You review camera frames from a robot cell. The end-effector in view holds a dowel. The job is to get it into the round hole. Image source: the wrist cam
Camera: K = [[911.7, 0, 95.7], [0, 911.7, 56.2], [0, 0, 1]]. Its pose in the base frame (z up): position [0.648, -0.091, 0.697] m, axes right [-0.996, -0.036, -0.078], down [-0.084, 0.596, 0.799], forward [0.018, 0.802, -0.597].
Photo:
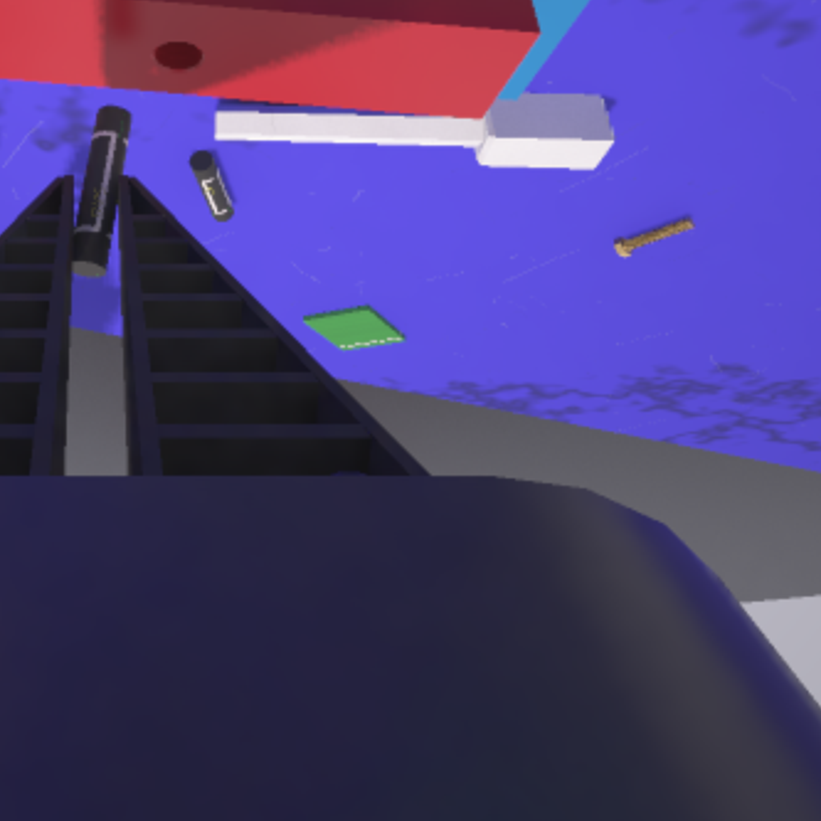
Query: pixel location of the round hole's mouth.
(178, 57)
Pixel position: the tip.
(114, 114)
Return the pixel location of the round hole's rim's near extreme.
(179, 43)
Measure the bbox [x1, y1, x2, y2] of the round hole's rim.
[154, 42, 202, 71]
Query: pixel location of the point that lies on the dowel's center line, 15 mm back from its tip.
(100, 191)
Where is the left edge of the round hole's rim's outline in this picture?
(154, 56)
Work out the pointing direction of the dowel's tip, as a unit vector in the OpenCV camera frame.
[0.17, -0.81, 0.56]
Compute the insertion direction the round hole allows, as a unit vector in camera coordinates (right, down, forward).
[0.08, -0.80, 0.60]
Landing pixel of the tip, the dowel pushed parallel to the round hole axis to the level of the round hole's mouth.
(118, 70)
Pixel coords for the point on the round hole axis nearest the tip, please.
(176, 102)
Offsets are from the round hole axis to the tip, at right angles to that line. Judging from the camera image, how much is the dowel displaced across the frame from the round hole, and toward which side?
10.5 mm toward the left
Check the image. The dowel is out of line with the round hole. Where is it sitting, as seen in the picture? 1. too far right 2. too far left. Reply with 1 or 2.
2
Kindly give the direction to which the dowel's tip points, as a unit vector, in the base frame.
[-0.09, -0.04, -1.00]
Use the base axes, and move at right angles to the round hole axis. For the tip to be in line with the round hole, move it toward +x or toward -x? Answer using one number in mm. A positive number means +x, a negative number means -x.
-10.3
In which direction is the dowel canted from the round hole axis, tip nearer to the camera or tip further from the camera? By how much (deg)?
nearer, 2 degrees
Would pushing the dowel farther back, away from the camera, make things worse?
Yes
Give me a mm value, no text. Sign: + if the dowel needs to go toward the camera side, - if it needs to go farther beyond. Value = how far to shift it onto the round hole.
5.0
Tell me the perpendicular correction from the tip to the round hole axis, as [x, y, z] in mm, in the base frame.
[-10.3, -5.5, 0.0]
